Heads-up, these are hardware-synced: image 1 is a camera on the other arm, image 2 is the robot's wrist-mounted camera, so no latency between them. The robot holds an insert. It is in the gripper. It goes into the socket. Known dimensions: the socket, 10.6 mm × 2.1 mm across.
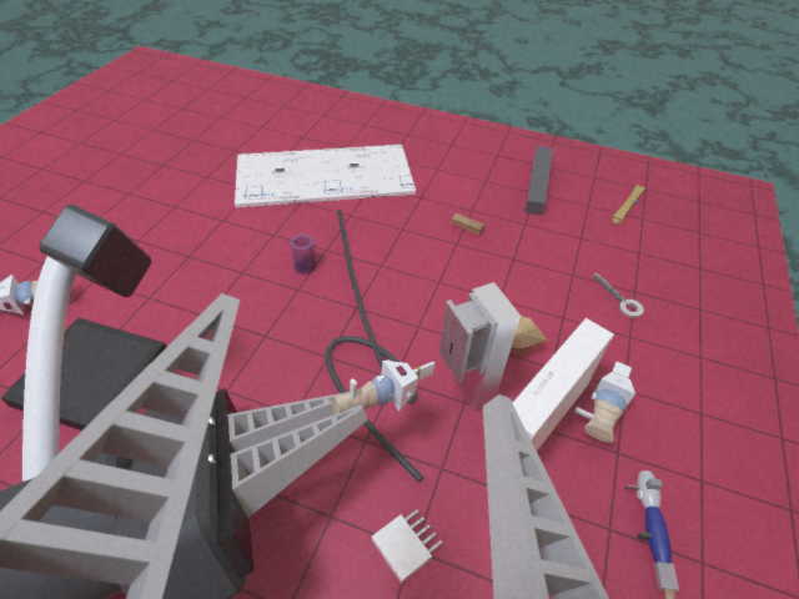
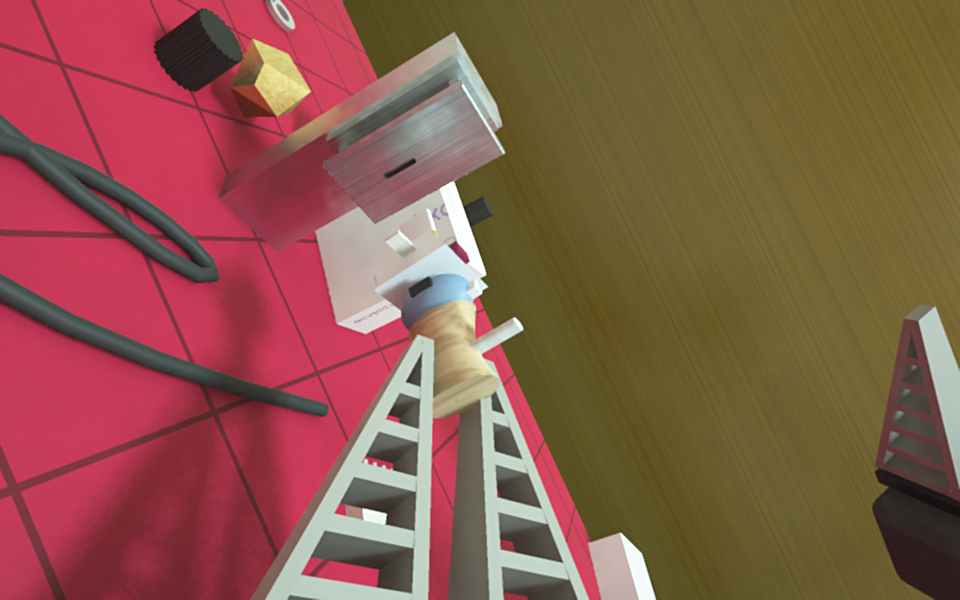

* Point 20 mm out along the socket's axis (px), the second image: (401, 210)
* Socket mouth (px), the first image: (451, 348)
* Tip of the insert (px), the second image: (414, 219)

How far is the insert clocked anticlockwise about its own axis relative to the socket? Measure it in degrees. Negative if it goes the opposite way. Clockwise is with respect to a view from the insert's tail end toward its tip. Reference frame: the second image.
+3

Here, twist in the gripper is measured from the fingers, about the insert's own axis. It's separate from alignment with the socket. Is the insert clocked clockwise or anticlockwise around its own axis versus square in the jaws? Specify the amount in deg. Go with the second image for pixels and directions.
26° clockwise
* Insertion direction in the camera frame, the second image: [-0.11, -0.70, 0.70]
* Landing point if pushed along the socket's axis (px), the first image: (457, 358)
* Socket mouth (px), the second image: (399, 168)
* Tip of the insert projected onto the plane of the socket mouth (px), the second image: (412, 187)

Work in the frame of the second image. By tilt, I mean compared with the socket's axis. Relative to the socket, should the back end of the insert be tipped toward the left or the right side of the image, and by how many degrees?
Toward the left side, 8 degrees

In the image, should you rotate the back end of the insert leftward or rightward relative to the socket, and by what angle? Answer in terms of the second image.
Leftward, 8°
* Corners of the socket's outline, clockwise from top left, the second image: (382, 174), (413, 156), (417, 162), (386, 179)
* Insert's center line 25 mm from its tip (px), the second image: (431, 284)
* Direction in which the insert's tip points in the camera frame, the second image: [-0.24, -0.72, 0.64]
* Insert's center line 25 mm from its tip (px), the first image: (393, 385)
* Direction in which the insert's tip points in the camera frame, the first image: [0.84, -0.31, 0.44]

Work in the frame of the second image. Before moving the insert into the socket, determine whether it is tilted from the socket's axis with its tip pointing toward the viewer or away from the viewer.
Toward

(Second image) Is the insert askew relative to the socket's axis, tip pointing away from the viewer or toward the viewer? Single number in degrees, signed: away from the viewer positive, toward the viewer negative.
-3
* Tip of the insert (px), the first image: (432, 367)
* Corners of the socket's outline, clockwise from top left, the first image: (451, 341), (453, 344), (451, 355), (449, 352)

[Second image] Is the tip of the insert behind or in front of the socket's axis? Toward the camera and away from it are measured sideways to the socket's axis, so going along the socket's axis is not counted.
Behind

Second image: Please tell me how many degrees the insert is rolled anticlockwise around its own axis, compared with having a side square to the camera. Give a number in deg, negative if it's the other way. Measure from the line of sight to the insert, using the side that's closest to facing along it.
+24
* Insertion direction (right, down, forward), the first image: [0.91, -0.29, 0.31]
